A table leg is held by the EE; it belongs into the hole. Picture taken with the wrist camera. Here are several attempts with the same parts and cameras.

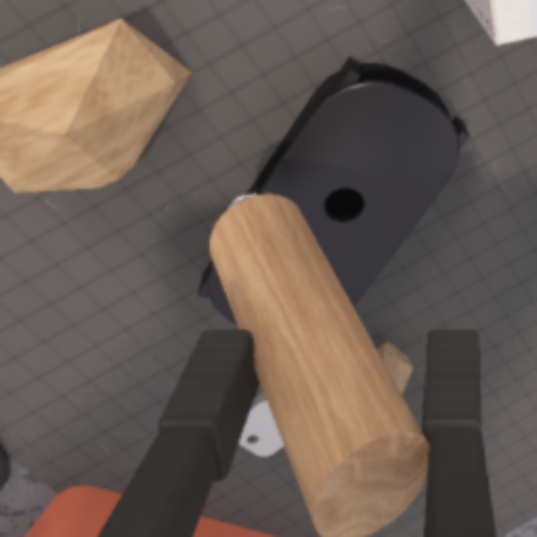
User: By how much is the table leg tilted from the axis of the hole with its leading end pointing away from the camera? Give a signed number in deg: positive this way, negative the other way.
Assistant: 4
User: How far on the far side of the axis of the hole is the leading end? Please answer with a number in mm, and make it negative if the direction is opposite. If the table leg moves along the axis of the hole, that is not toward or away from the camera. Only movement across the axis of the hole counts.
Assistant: -5.1

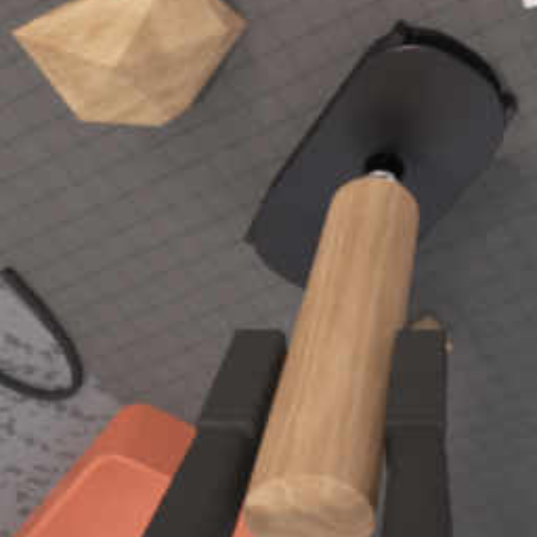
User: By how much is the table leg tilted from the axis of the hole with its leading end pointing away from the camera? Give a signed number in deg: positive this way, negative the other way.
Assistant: 0
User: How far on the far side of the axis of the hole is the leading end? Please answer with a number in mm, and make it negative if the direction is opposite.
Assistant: 0.0

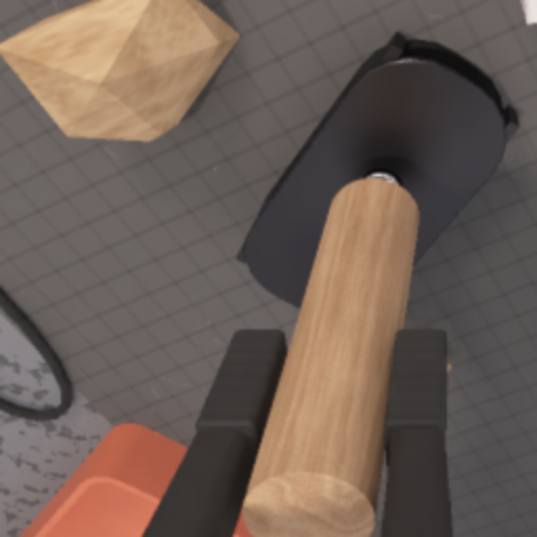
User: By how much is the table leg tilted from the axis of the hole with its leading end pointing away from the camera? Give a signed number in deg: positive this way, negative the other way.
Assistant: 0
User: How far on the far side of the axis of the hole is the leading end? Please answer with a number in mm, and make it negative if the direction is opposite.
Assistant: -0.5

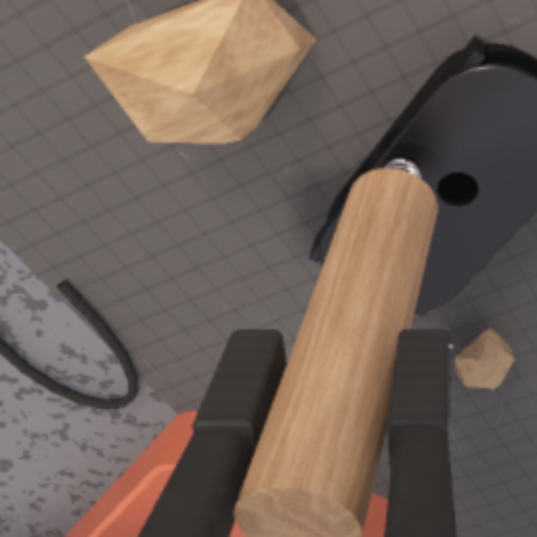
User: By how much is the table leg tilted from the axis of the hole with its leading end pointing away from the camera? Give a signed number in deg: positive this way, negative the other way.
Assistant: -2
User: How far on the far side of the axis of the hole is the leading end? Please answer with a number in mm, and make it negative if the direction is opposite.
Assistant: -4.9

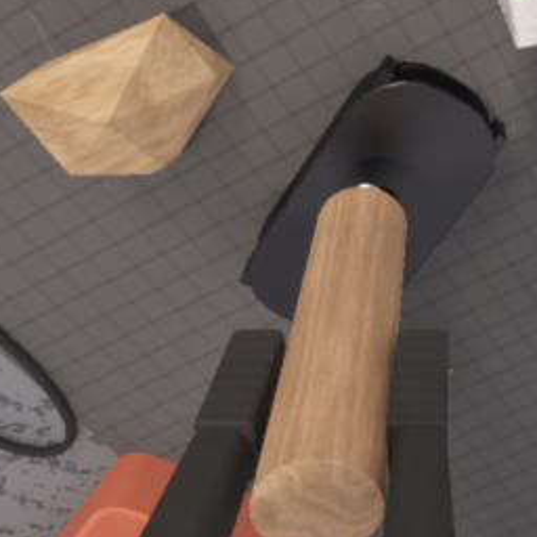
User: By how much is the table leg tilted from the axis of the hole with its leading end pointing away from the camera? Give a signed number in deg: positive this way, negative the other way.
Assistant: 3
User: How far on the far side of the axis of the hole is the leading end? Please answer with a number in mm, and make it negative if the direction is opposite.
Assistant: -5.6

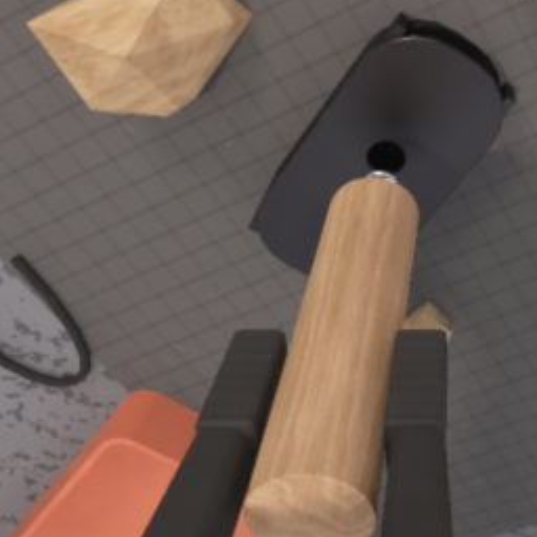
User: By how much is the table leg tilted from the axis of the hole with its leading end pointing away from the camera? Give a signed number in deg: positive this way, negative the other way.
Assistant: 0
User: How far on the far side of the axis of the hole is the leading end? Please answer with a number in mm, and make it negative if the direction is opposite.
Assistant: 0.3

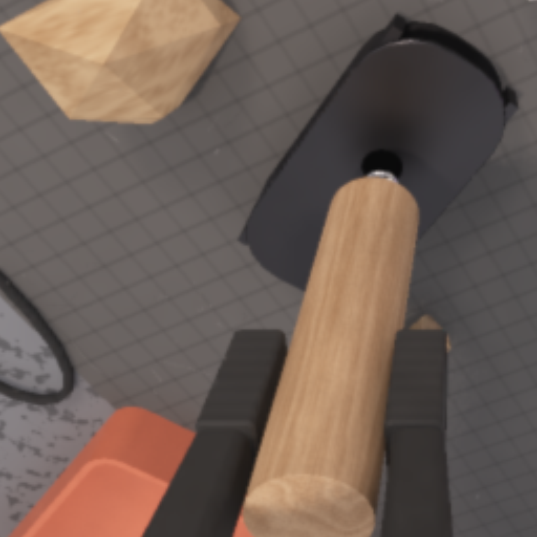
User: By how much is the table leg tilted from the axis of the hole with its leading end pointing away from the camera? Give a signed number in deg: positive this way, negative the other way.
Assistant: 0
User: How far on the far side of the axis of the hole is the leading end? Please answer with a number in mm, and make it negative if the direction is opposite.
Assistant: 2.6

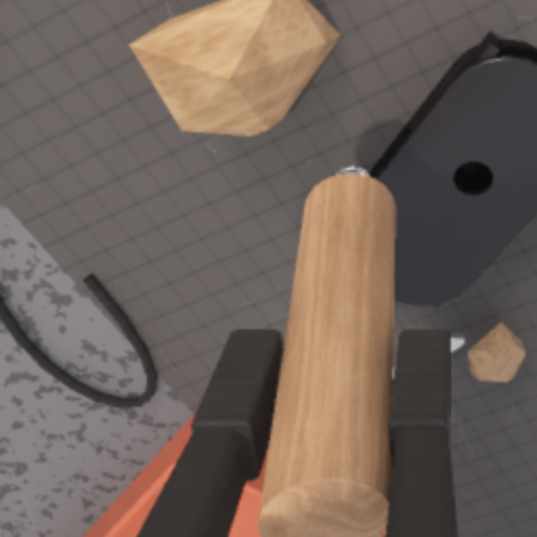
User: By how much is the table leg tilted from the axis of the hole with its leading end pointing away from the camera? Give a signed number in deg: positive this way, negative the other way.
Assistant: -2
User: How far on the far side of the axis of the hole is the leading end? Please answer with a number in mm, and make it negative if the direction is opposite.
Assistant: -1.5
